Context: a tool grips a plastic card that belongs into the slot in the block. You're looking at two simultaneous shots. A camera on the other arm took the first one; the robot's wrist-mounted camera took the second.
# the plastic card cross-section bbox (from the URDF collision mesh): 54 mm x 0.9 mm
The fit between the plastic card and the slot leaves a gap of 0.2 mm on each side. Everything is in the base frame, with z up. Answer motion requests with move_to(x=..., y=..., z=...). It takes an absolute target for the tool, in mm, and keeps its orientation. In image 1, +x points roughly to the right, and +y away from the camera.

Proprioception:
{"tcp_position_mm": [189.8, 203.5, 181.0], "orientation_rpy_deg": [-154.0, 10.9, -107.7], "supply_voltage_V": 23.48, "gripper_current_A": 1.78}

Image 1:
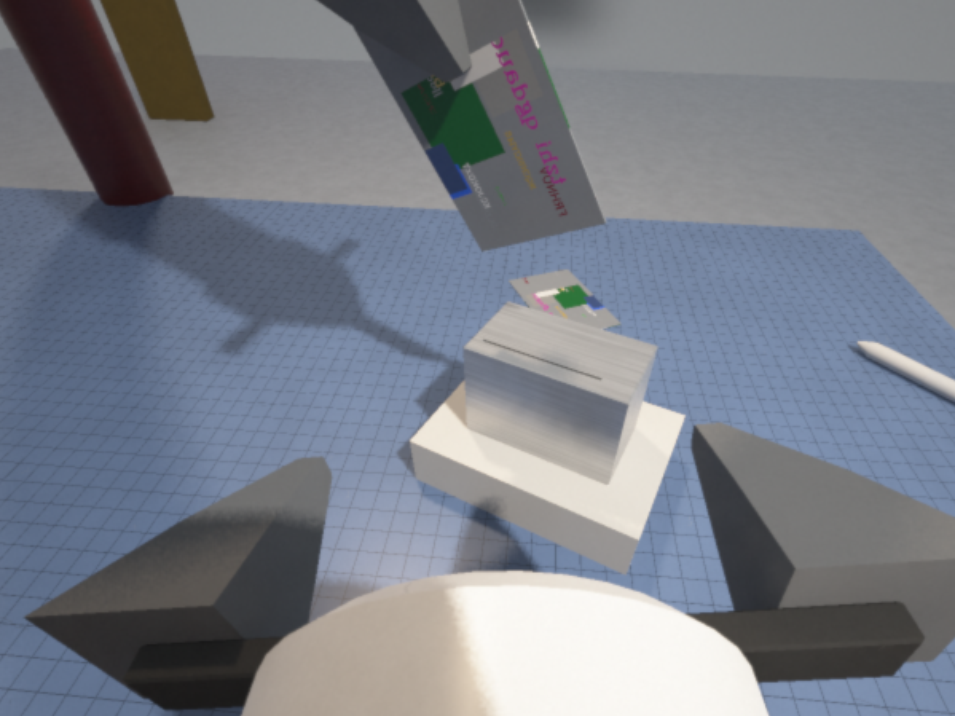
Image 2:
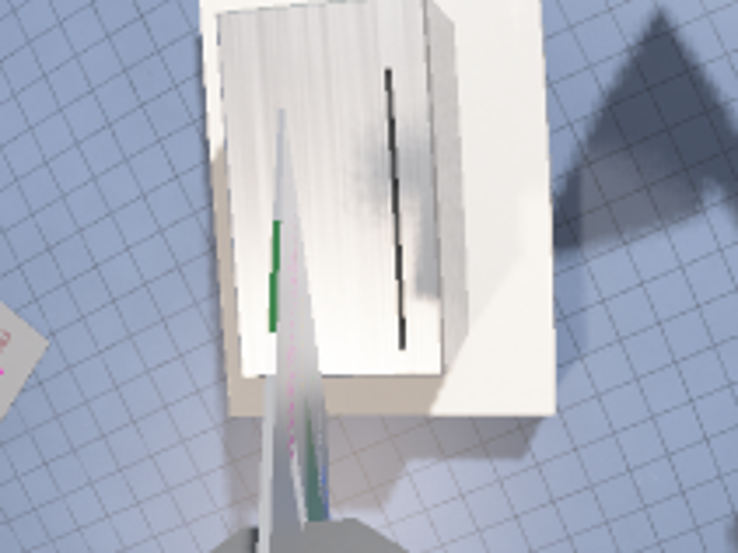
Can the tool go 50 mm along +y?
move_to(x=189.8, y=253.5, z=181.0)

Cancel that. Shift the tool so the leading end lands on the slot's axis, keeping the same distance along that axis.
move_to(x=193.7, y=195.4, z=181.0)

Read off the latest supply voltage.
23.48 V
